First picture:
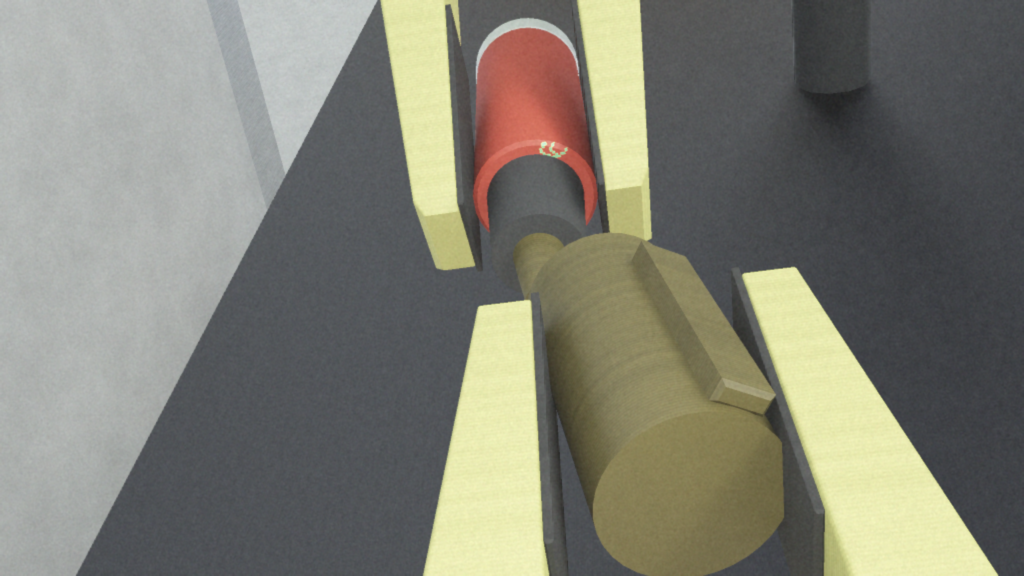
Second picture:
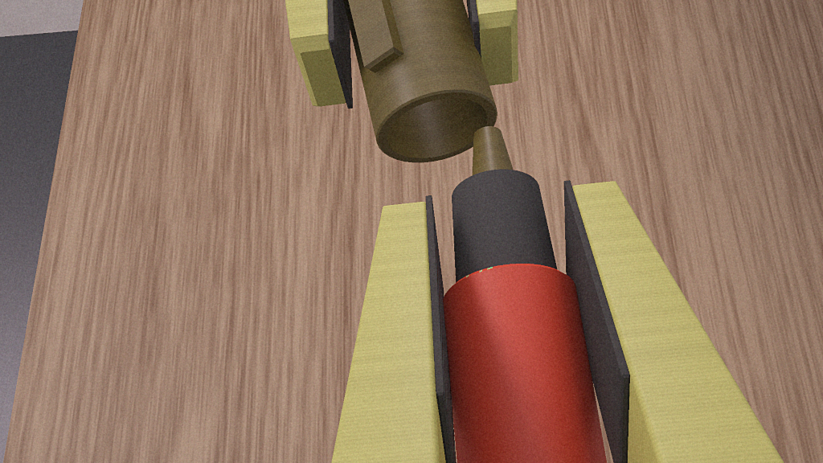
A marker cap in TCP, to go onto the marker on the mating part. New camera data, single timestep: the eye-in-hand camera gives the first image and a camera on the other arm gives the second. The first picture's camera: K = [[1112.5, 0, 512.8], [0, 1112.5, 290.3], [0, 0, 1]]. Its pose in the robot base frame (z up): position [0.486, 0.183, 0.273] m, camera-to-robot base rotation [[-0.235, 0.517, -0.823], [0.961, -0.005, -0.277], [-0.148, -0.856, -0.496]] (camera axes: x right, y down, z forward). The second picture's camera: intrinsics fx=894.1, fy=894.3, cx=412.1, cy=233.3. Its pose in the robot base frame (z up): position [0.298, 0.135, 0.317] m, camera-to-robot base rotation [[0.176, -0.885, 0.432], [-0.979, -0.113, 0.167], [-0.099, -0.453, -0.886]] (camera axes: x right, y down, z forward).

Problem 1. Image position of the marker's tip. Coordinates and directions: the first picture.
(542, 300)

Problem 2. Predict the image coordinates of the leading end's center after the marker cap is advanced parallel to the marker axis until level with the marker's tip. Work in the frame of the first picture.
(601, 293)

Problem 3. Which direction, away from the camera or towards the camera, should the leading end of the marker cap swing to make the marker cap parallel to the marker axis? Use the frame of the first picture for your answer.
Towards

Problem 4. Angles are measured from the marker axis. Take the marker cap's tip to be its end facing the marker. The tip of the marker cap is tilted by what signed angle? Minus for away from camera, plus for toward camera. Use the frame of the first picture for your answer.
-5°

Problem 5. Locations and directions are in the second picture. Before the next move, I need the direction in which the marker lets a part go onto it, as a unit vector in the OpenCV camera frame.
[0.06, 0.86, -0.51]

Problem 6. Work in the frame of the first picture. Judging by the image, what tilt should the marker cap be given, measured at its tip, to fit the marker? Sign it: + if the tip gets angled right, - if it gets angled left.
8°

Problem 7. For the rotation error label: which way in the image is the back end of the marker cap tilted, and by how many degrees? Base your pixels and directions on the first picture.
Right, 8°

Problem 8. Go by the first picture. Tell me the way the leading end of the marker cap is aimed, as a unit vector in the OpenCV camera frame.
[-0.14, -0.45, 0.88]

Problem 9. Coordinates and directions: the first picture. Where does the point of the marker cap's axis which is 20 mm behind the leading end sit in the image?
(643, 389)

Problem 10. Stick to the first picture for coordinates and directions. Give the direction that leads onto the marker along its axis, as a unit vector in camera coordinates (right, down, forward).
[-0.01, -0.54, 0.84]

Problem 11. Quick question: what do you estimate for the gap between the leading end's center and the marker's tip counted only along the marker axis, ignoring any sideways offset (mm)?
2

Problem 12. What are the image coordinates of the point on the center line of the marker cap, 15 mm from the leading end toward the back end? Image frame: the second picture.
(416, 52)

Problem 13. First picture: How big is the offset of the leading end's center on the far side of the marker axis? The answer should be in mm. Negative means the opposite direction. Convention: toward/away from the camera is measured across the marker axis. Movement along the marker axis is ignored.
0

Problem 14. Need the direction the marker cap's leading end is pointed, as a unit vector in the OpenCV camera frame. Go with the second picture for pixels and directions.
[0.21, 0.87, -0.44]

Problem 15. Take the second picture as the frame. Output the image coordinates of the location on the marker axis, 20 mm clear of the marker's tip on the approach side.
(474, 35)

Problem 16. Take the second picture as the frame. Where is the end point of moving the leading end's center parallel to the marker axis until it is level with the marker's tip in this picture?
(438, 140)

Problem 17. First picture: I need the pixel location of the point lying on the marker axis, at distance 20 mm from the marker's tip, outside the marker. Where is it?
(549, 401)

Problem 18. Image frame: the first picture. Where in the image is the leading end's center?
(603, 302)

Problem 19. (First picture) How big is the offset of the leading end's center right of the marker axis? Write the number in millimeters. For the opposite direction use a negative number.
7

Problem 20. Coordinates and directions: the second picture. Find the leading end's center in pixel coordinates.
(437, 129)

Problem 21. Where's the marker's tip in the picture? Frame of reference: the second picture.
(487, 134)

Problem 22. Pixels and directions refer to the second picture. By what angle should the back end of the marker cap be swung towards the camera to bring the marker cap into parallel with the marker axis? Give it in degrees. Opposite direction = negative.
-5

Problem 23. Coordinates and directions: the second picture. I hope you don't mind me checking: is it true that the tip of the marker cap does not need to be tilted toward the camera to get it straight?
No
